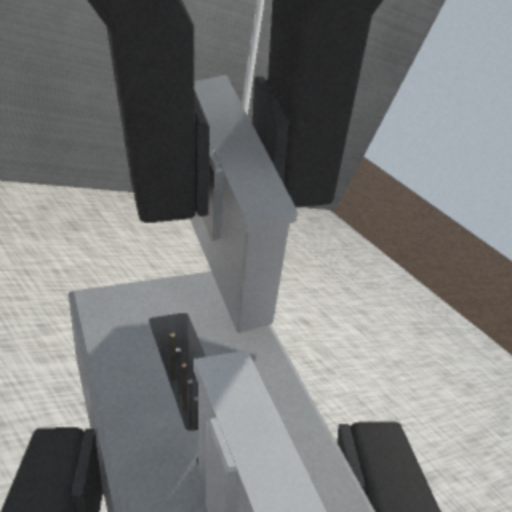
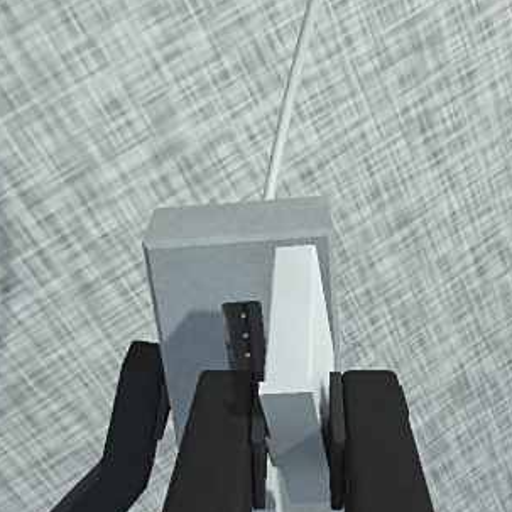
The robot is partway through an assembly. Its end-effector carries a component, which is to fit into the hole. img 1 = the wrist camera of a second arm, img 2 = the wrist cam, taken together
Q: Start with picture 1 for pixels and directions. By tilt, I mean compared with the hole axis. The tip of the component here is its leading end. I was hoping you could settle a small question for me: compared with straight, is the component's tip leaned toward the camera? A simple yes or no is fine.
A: No

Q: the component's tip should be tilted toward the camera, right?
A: yes

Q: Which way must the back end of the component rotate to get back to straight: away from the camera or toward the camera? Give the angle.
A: Away from the camera, 20°

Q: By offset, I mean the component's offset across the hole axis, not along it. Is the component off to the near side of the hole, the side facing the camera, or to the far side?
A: far

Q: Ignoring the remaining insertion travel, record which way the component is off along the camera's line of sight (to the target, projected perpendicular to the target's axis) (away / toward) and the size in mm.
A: Away, 19 mm

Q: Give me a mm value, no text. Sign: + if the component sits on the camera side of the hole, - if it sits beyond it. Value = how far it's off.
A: -19

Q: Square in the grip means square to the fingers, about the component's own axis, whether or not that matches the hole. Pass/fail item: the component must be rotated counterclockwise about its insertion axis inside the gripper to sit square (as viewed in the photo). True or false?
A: False

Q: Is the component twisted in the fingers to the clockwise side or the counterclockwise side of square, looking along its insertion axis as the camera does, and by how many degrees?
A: the counterclockwise side, 8 degrees

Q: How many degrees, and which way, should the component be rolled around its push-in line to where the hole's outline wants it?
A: 4° clockwise.

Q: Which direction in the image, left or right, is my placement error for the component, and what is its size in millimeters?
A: Right, 7 mm

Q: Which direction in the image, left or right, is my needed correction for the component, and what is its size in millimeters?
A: Left, 7 mm
